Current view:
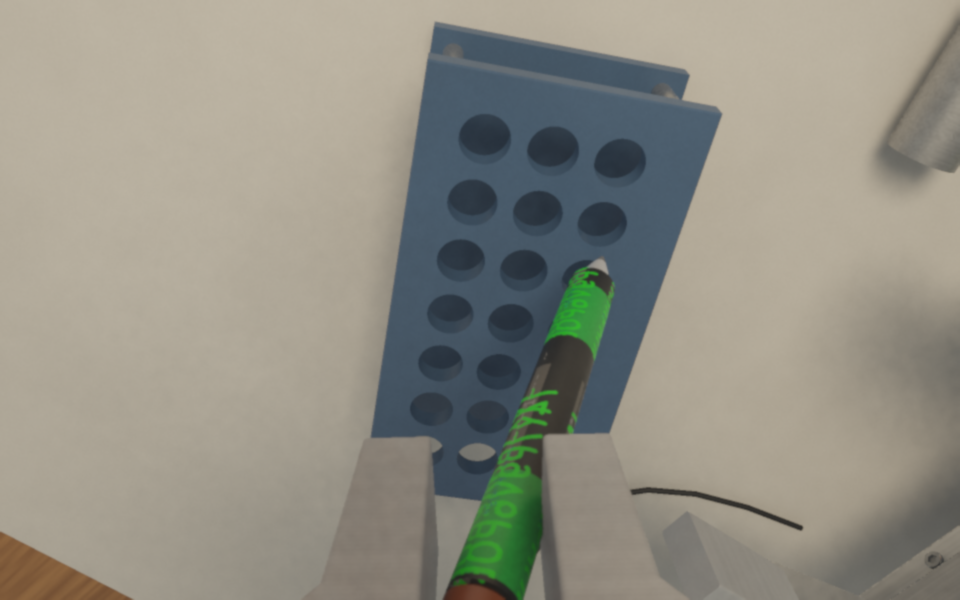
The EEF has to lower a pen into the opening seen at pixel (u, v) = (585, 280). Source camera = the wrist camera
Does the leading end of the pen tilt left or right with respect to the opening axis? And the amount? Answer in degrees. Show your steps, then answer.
Leading end at (602, 258)
50 mm back along its center line: (556, 387)
If it were straight, that would be at (641, 393)
The difference has a component of 80.1 px left
At about 5.73 px/mm, that's 80.1 / 5.73 = 14.0 mm
Its tail end leans asin(14.0 / 50) = 16° that way, so its leading end points right
Answer: 16° right
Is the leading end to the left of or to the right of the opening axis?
Right
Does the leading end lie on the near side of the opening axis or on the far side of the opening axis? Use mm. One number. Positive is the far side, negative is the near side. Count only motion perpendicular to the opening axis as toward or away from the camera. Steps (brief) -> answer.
Leading end at (602, 258), opening at (585, 280)
Gap along the axis ≈ 1.2 mm
Pushed straight in, it lands at (601, 255)
Its miss has a component of 20.5 px to the near side
Scale that way ≈ 3.73 px/mm
Offset = 20.5 / 3.73 = 5.5 mm
Answer: -5.5
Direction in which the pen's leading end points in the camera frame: [0.29, -0.50, 0.82]
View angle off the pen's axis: 29°
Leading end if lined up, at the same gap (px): (586, 283)
